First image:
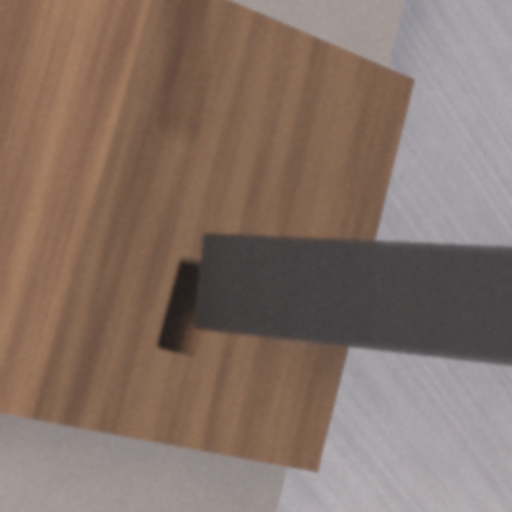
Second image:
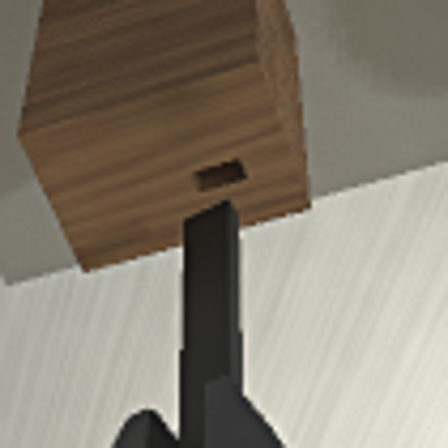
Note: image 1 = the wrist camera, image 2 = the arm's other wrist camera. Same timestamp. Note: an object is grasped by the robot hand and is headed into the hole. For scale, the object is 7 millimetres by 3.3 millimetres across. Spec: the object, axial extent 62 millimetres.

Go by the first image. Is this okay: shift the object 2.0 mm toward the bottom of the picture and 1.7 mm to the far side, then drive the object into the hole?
No. Turn the object 10 degrees clockwise, as seen from its rear end. Then make that move, and slide it straight in.
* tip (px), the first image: (217,282)
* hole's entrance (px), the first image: (189,306)
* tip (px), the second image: (211,217)
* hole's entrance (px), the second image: (218,176)
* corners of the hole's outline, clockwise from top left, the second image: (189,172), (239,158), (247,179), (197,193)
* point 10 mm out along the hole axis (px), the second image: (218,216)
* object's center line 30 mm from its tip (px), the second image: (211,354)
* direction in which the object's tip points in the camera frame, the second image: [0.00, -0.65, 0.76]
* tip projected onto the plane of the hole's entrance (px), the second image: (211,191)
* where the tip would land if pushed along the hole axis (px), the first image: (171,278)
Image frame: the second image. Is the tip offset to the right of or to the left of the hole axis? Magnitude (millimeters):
left, 1.0 mm
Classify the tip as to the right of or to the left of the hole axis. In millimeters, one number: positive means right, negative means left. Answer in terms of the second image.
-1.0
